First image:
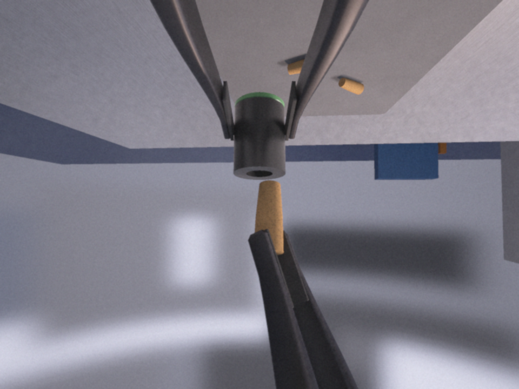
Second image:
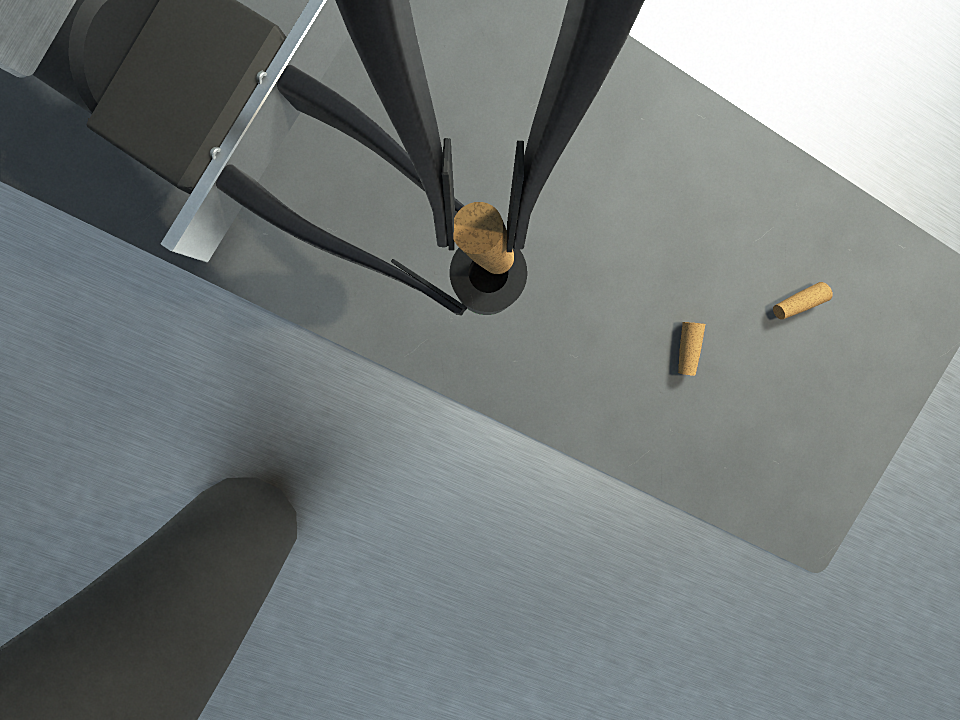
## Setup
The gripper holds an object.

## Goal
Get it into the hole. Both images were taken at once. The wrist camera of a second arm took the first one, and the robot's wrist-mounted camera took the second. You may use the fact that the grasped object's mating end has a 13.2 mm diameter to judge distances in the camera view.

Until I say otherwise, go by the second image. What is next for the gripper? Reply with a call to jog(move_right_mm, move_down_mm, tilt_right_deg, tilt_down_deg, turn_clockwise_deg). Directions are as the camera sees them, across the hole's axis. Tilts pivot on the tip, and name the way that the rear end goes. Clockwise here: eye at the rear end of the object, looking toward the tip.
jog(-3.1, 4.3, 12, 5, 0)

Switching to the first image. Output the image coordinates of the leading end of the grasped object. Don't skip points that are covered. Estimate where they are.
(269, 184)

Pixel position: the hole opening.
(259, 173)

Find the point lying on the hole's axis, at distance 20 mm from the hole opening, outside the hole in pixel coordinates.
(259, 212)

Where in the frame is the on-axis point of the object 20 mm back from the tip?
(268, 222)

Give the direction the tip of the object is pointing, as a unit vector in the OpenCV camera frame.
[0.04, -0.92, 0.39]

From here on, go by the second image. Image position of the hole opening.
(488, 272)

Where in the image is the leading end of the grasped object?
(498, 257)

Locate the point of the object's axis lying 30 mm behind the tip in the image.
(480, 232)

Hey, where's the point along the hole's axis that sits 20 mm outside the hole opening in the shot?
(489, 265)

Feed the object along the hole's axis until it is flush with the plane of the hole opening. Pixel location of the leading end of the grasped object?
(497, 260)

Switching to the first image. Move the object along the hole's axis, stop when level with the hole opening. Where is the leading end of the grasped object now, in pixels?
(269, 173)
